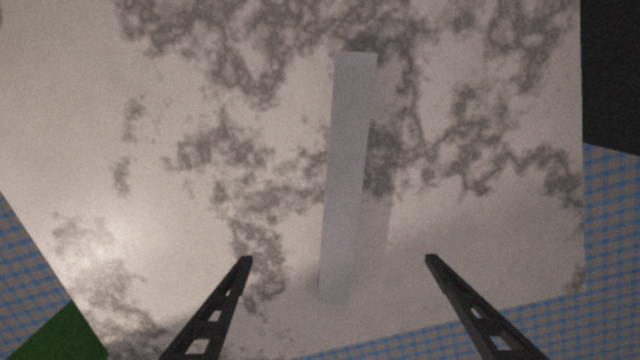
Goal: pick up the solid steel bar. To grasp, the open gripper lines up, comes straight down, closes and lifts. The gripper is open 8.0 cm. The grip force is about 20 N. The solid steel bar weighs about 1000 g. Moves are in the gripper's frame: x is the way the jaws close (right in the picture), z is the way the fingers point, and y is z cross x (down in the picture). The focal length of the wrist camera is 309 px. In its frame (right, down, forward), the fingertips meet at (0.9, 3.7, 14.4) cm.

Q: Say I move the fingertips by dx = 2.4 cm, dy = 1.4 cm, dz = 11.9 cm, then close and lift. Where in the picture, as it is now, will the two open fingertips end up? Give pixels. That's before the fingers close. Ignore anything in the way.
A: (309, 193) and (403, 193)

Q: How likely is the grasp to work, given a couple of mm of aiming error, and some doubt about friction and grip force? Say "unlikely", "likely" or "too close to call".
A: likely
